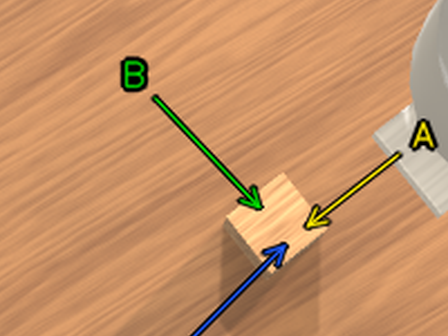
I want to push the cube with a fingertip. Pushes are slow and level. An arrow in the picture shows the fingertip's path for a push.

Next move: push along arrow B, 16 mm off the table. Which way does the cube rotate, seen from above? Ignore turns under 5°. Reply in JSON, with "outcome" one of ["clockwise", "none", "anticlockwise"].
{"outcome": "none"}
